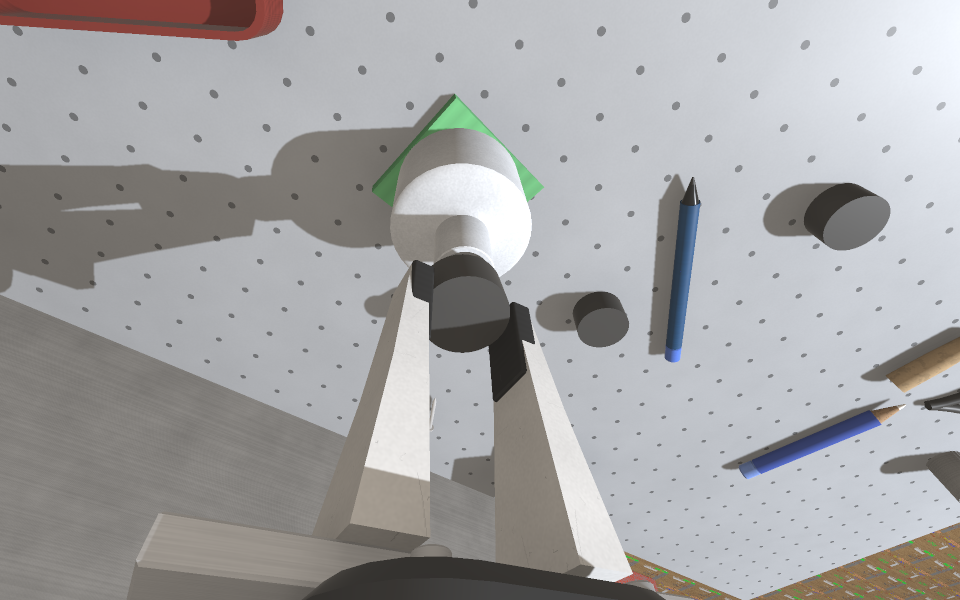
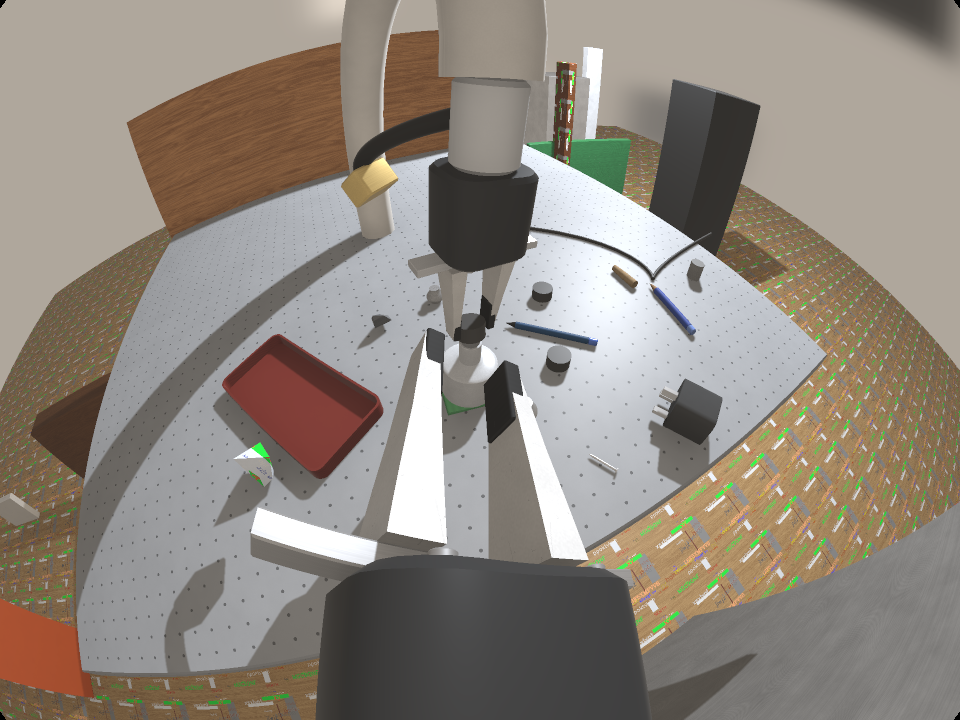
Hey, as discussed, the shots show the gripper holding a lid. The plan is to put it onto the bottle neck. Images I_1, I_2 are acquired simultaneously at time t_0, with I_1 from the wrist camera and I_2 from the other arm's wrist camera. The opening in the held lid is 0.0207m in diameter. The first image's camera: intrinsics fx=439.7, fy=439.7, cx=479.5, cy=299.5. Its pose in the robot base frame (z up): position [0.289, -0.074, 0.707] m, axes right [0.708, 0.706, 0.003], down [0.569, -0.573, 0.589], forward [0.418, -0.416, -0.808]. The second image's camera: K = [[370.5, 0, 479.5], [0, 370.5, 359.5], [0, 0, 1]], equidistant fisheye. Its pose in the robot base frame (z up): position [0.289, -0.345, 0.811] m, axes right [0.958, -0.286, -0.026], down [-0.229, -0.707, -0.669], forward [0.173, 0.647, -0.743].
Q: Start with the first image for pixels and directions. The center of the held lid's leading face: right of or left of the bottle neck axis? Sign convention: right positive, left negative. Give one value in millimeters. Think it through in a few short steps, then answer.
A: Leading end at [460, 291], bottle neck at [464, 272]
Gap along the axis ≈ 8.6 mm
Pushed straight on, it lands at [459, 274]
Its miss has a component of 4.6 px left
Scale that way ≈ 3.18 px/mm
Offset = 4.6 / 3.18 = 1.4 mm
Answer: -1.4

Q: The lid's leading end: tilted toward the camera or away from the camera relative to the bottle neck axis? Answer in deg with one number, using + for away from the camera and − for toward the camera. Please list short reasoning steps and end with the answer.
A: If it were straight, the lid would be seen about 38° from end-on
It's seen about 30° from end-on
Its back end leans 38 - 30 = 8° toward the camera, so its leading end points away from the camera
Answer: 8

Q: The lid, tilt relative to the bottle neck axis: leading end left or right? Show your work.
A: Leading end at [460, 291]
10 mm back along its center line: [464, 309]
If it were straight, that would be at [461, 313]
The difference has a component of 3.0 px right
At about 3.55 px/mm, that's 3.0 / 3.55 = 0.8 mm
Its back end leans asin(0.8 / 10) = 5° that way, so its leading end points left
Answer: Left
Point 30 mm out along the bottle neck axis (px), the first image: [468, 340]
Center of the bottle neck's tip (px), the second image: [470, 341]
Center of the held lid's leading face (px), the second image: [470, 335]
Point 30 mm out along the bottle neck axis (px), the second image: [472, 314]
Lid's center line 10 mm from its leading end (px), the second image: [470, 325]
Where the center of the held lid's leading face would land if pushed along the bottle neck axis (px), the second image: [470, 342]

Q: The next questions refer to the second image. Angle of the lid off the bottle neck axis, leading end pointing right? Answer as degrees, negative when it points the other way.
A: 6
